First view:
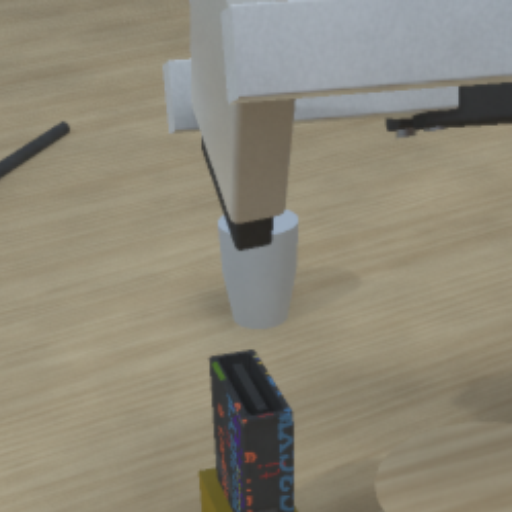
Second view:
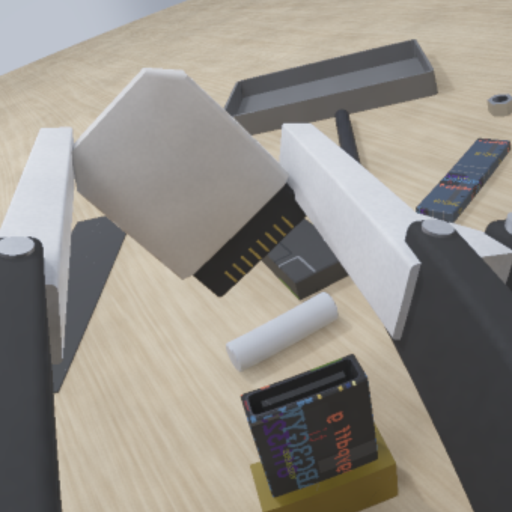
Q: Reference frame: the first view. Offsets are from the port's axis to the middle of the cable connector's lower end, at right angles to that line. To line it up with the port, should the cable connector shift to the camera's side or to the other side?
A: the other side
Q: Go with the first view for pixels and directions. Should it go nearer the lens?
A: No
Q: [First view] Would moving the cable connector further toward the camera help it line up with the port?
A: No
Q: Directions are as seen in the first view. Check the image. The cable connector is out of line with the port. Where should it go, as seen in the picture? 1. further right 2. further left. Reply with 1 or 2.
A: 1
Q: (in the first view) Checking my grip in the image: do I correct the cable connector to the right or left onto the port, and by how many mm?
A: Right, 1.1 mm
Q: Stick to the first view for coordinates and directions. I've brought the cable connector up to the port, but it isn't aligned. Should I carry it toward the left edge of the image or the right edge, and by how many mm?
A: The right edge, 1.1 mm
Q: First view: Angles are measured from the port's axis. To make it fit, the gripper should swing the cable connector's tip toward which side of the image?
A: Right
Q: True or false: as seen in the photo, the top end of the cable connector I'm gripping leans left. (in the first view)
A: False
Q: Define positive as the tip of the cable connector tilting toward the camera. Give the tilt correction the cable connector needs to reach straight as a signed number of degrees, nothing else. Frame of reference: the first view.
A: 28
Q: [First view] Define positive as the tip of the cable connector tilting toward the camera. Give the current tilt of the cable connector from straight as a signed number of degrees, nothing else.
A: -28
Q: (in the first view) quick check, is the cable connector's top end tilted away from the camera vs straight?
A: no
